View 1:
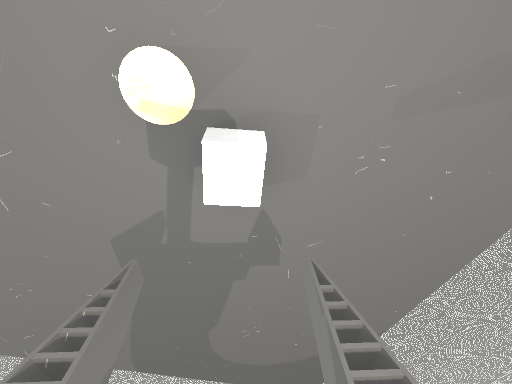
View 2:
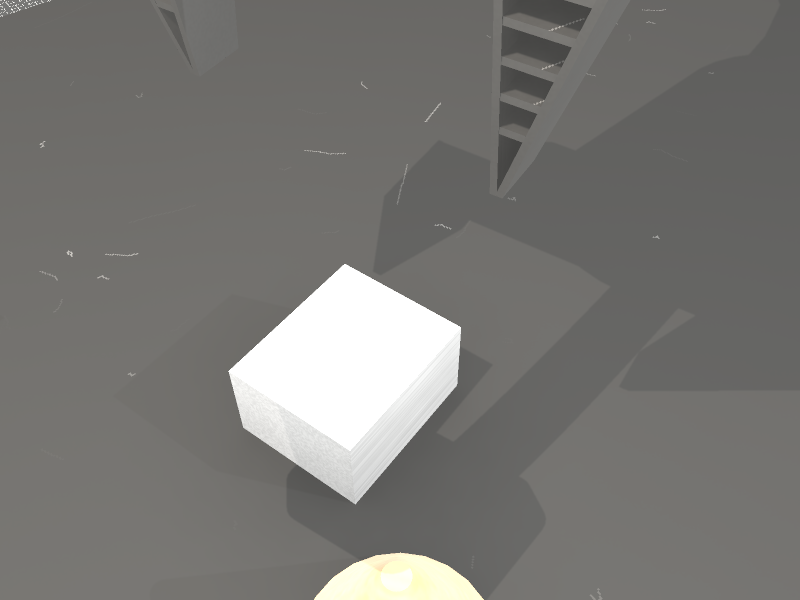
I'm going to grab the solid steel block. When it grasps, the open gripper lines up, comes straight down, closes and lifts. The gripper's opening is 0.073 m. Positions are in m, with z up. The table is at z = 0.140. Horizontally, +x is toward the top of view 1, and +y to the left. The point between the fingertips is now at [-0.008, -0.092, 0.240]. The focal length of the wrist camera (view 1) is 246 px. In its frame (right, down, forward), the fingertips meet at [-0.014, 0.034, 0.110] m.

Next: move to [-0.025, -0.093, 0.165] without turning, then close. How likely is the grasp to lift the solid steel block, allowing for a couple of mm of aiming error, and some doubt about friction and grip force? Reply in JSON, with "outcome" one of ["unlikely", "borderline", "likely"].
{"outcome": "borderline"}
